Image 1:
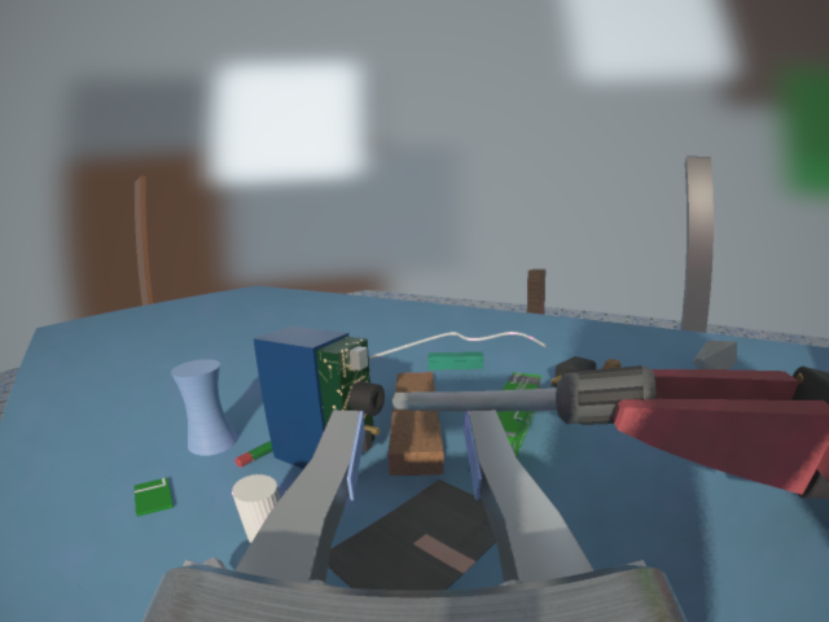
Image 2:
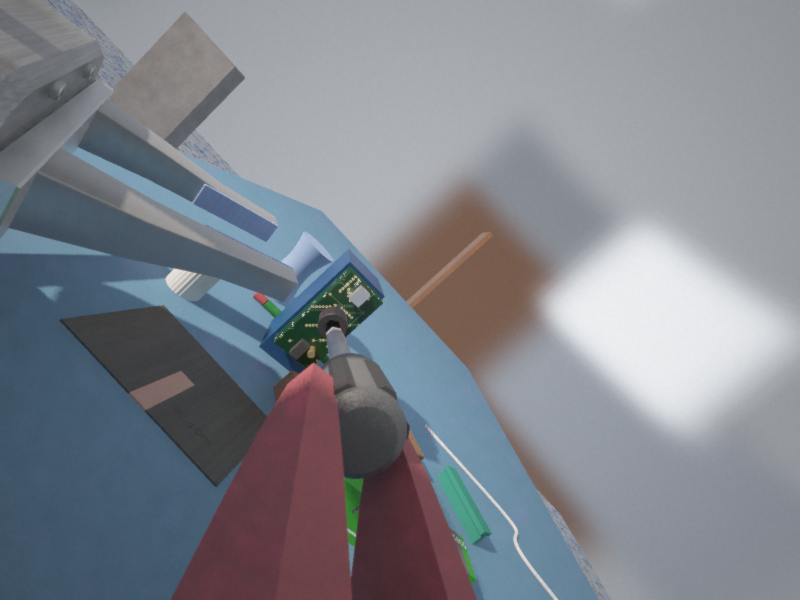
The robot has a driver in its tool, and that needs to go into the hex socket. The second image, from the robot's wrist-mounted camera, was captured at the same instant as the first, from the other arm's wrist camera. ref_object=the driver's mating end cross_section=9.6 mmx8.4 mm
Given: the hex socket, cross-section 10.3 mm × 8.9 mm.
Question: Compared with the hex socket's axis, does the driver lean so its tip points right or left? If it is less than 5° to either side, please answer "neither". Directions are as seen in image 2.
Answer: neither

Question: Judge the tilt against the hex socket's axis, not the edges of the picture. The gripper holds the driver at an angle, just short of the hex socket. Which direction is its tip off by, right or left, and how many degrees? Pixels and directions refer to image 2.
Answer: Left, 3.3 degrees

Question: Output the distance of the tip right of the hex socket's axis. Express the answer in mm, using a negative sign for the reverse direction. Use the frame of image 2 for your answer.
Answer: 1.4

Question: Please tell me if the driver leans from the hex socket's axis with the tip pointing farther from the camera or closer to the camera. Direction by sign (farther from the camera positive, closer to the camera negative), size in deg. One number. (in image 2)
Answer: 12.7

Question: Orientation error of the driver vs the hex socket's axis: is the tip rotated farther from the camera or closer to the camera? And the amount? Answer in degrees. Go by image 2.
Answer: 12.7° farther

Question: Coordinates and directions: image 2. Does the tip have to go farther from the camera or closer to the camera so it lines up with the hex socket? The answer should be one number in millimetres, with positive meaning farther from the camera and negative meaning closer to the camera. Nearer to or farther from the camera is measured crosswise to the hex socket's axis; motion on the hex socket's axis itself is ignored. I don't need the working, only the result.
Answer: 0.3

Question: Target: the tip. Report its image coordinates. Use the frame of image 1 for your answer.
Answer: (396, 401)

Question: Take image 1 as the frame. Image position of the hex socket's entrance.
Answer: (377, 400)

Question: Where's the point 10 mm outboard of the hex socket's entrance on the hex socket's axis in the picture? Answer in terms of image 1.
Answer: (393, 403)

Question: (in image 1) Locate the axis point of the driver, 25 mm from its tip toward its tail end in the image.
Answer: (438, 401)

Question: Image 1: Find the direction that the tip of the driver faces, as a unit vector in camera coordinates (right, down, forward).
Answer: [-0.83, 0.12, 0.54]

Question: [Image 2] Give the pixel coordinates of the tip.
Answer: (334, 334)

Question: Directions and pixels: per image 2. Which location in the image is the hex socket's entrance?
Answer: (332, 327)

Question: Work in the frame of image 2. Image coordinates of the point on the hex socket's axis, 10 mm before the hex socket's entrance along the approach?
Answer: (332, 334)

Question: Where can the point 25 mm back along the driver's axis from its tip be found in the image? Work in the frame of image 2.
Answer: (337, 344)

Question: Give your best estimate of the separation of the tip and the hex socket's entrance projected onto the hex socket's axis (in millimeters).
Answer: 11.4

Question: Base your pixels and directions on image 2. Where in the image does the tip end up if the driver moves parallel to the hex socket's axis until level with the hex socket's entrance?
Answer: (334, 327)

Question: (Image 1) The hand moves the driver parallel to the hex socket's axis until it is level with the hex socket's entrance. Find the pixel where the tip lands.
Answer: (378, 397)
